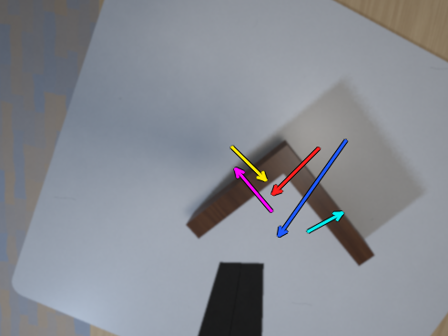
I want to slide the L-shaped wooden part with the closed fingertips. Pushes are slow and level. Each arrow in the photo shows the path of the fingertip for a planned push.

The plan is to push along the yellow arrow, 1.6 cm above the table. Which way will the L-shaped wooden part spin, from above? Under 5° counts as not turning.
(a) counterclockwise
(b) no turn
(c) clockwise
b
